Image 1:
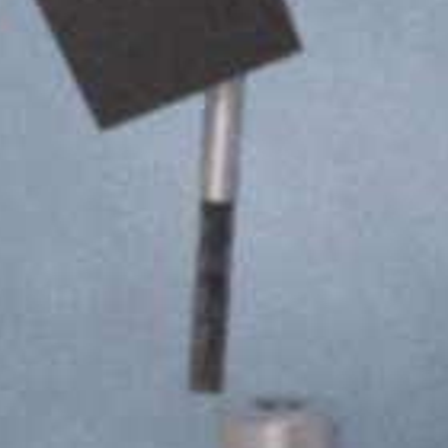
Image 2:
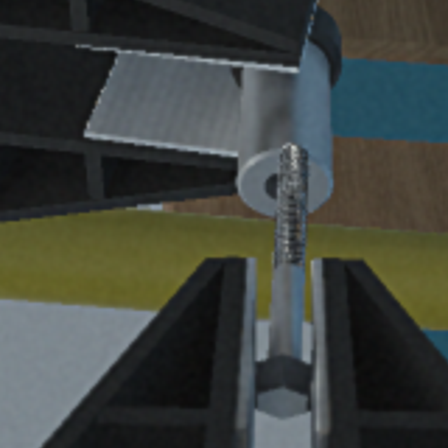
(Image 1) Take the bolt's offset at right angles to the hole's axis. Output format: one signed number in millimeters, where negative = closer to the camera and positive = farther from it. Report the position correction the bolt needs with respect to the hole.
-1

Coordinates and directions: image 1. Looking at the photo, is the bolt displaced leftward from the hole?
Yes

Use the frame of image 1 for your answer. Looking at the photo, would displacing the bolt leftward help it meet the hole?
No

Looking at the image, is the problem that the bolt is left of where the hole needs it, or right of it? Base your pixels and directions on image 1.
It's left of it.

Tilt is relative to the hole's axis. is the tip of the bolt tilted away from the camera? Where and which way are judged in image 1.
yes

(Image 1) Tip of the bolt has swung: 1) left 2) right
1

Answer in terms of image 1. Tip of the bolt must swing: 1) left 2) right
2

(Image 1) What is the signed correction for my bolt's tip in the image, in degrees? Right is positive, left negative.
4°
